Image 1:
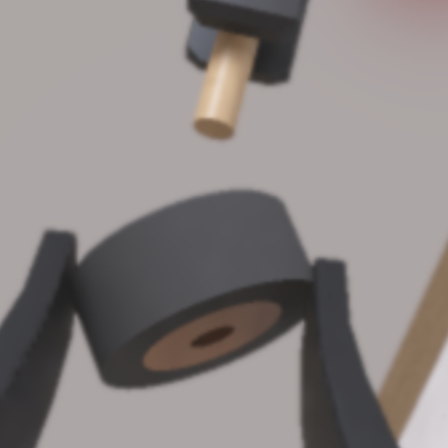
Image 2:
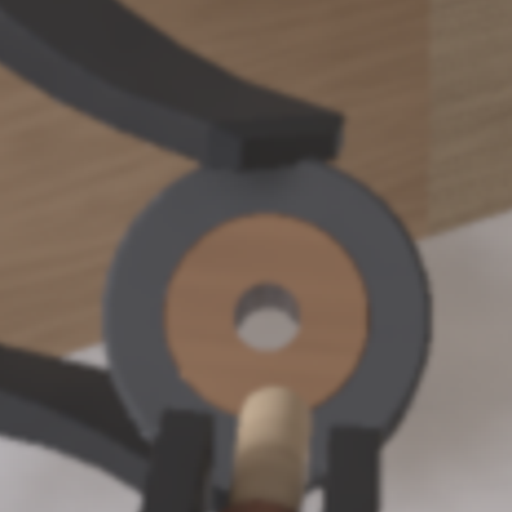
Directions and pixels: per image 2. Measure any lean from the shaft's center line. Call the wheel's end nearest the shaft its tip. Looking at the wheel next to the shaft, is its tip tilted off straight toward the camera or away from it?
Its tip is tilted off toward the camera.

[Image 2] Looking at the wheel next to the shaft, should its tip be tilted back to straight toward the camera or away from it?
Its tip should be tilted back away from the camera.

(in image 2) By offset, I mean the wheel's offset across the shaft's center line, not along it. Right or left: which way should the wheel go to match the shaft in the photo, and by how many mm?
Right, 2.1 mm

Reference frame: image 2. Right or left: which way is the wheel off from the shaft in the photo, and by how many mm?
Left, 2.1 mm

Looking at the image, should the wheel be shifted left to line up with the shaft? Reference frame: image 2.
No
